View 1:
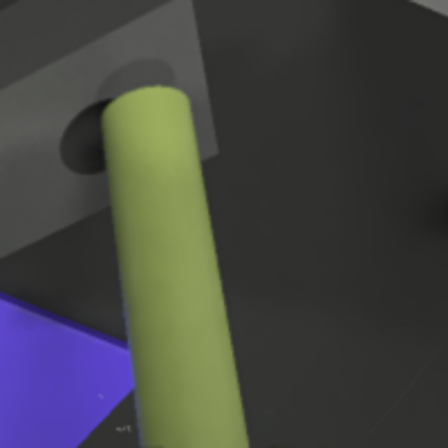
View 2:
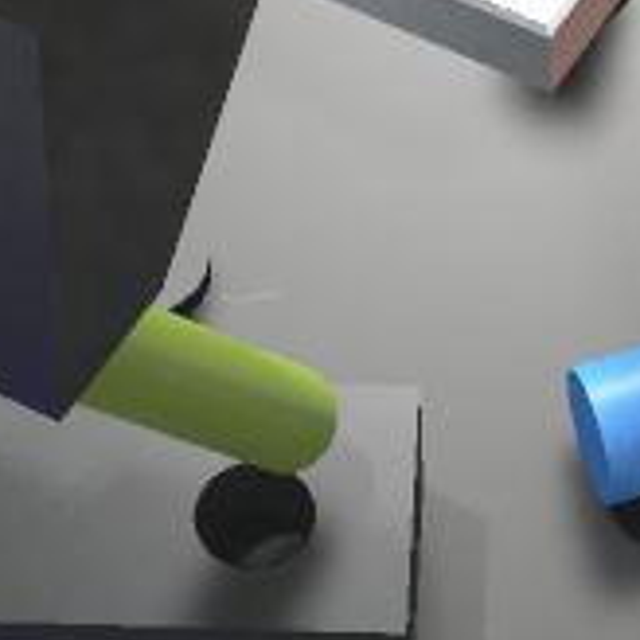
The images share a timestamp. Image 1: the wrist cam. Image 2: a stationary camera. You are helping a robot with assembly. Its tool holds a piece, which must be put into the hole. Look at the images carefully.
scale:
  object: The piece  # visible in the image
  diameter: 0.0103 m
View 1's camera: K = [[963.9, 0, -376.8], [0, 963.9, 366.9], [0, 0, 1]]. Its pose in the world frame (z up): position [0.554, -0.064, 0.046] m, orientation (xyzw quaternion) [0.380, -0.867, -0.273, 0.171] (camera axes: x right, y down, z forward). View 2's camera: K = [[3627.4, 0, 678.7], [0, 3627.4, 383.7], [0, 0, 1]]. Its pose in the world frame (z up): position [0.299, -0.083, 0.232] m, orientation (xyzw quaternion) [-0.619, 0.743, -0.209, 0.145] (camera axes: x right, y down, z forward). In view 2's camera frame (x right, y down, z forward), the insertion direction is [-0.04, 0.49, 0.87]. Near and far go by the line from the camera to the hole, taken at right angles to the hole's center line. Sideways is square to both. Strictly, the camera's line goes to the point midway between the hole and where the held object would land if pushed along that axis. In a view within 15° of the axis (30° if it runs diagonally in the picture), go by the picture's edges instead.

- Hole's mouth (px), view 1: [100, 137]
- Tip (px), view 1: [144, 114]
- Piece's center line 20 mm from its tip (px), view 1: [163, 241]
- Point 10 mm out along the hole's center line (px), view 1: [136, 168]
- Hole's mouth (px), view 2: [255, 515]
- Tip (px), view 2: [289, 419]
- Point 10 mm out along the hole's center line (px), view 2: [248, 465]
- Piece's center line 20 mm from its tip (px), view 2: [186, 381]
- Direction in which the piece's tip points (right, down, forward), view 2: [0.36, 0.18, 0.92]
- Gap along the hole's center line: 8 mm
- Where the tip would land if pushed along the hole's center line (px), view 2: [293, 460]
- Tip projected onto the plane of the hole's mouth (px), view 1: [114, 91]
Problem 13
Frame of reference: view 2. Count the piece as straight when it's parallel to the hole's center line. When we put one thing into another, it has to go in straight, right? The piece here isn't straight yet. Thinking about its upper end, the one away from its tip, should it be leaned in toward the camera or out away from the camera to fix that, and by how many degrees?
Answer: Out away from the camera, 14.6 degrees.
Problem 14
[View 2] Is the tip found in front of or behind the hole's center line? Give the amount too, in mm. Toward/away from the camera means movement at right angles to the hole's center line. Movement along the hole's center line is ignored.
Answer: Behind, 5 mm
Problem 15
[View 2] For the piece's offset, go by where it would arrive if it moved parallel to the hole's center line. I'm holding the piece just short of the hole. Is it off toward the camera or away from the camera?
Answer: It's off away from the camera.
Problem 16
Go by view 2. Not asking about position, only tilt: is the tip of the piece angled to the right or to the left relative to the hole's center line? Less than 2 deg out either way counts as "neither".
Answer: Right
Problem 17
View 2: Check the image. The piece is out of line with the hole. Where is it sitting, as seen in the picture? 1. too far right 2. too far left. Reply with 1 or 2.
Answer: 1
